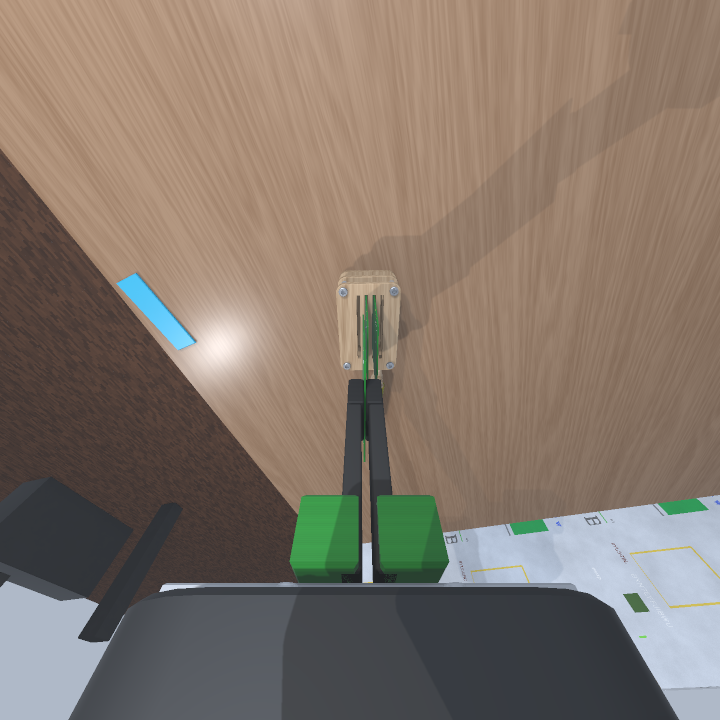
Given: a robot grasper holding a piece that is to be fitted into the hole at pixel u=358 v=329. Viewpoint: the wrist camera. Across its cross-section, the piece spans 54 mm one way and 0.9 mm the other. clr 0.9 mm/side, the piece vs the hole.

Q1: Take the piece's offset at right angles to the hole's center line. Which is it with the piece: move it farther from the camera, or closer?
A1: Move it closer to the camera, 8 mm.
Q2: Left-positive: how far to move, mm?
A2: 3 mm
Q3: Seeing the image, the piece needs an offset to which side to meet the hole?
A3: The left
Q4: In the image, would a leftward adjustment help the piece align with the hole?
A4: Yes
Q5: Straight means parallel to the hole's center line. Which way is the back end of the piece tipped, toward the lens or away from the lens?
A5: Toward the lens
